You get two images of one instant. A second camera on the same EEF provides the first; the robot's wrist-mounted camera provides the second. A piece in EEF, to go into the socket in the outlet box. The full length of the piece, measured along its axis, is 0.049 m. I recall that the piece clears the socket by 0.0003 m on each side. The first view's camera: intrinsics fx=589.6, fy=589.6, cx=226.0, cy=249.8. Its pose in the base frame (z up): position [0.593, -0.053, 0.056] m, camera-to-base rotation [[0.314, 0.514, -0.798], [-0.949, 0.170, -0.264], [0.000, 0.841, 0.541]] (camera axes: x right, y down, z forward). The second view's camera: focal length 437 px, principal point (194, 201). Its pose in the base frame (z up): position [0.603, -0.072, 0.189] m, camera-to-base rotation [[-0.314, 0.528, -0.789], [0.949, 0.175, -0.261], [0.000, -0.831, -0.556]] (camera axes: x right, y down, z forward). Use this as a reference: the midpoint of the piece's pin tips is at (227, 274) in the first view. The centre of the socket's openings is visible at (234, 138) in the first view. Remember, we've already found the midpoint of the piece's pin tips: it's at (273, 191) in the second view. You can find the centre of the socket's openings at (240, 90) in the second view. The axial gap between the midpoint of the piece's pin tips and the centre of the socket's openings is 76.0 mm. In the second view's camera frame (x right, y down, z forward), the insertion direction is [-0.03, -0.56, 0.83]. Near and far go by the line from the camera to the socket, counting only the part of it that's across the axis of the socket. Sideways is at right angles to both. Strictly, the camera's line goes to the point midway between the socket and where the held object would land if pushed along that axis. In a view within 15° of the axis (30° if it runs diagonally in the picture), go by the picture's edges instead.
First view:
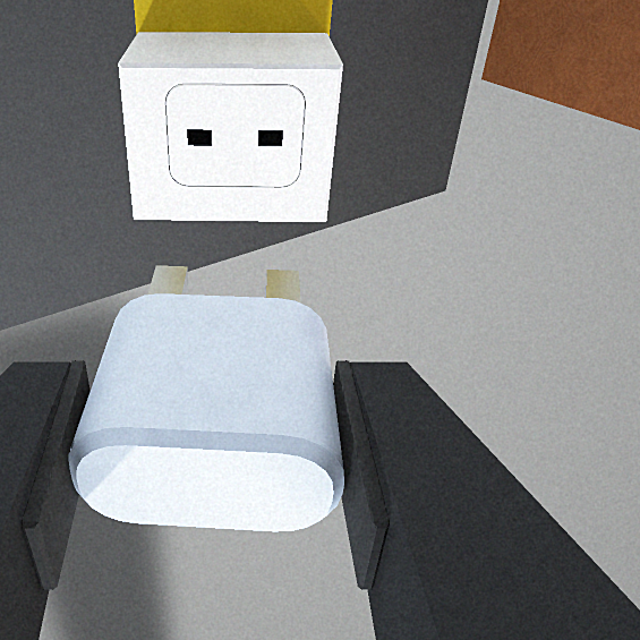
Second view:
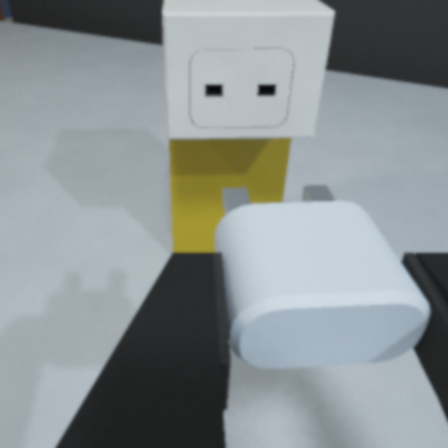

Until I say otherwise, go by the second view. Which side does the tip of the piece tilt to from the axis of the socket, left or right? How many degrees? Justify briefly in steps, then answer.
Tip at (273, 191)
30 mm back along its center line: (303, 266)
If it were straight, that would be at (298, 266)
The difference has a component of 4.9 px right
At about 4.71 px/mm, that's 4.9 / 4.71 = 1.0 mm
Its rear end leans asin(1.0 / 30) = 2° that way, so its tip points left
=> left, 2 degrees
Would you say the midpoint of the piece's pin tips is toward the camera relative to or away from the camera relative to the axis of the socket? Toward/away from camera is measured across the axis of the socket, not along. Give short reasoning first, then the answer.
The second view: tip at (273, 191), socket at (240, 90)
The first view: tip at (227, 274), socket at (234, 138)
Let g be the gap along the axis, d the offset away from the second view's camera, and s the offset to the right in the second view
s ≈ -0.1 mm
In the second view it looks 28.6 mm out along the axis: 0.36 g + 0.93 d = 28.6
In the first view it looks 27.0 mm out along the axis: 0.37 g - 0.86 d + 0.35 s = 27.0
Solving: g = 76.1 mm, d = 1.3 mm
=> away
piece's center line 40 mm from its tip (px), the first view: (209, 434)
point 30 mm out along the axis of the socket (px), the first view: (233, 180)
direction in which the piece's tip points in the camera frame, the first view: [0.06, -0.54, 0.84]
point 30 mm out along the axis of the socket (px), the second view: (250, 119)
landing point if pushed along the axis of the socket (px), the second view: (241, 94)
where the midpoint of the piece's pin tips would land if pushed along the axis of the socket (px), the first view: (233, 133)
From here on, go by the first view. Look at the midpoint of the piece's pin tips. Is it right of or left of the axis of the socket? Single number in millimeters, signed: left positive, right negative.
0.6
